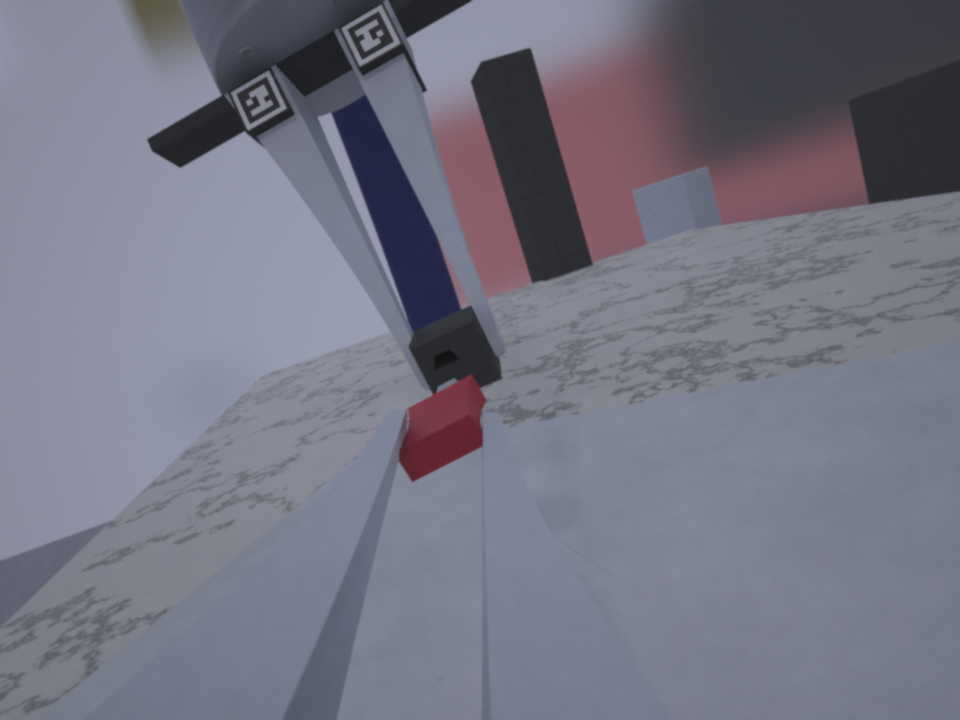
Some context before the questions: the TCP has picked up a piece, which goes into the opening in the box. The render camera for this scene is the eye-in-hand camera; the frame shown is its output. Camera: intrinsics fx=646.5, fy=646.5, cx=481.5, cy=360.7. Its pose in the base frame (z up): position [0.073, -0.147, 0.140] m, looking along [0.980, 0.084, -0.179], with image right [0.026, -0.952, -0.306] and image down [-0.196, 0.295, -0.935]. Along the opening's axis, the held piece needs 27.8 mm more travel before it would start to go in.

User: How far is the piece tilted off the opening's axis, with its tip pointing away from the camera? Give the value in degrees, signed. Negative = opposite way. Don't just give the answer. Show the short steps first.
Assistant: If it were straight, the piece would be seen about 19° from end-on
It's seen about 19° from end-on
Its back end leans 19 - 19 = 0°
=> 0

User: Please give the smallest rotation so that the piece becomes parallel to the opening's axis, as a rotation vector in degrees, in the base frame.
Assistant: [0, 0, 0]

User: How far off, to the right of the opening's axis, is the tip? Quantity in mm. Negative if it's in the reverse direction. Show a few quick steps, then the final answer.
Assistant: Tip at (449, 387), opening at (444, 358)
Gap along the axis ≈ 27.8 mm
Pushed straight in, it lands at (453, 358)
Its miss has a component of 8.8 px to the right
Scale that way ≈ 3.24 px/mm
Offset = 8.8 / 3.24 = 2.7 mm
=> 2.7

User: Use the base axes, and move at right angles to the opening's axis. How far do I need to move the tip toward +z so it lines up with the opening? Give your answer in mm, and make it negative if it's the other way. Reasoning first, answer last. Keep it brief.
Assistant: Move to the right ≈ -2.7 mm, along [0.04, -0.88, -0.46]
Move further from the camera ≈ 0.4 mm, along [0.08, 0.47, -0.88]
z: -2.7 × -0.46 + 0.4 × -0.88 = 0.9 mm
=> 0.9

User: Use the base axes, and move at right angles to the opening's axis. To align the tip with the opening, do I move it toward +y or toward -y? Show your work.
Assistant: Move to the right ≈ -2.7 mm, along [0.04, -0.88, -0.46]
Move further from the camera ≈ 0.4 mm, along [0.08, 0.47, -0.88]
y: -2.7 × -0.88 + 0.4 × 0.47 = 2.6 mm
=> +y

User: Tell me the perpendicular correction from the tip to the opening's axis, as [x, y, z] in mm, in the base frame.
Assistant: [-0.1, 2.6, 0.9]

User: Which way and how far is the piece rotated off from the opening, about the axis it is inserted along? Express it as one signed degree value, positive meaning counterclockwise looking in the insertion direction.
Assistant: +4°

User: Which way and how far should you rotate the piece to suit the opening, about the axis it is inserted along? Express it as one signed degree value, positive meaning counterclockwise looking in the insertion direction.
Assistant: -4°

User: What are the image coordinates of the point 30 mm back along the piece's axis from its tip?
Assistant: (443, 431)

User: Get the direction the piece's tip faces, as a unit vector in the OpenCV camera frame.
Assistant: [0.00, -0.28, 0.96]
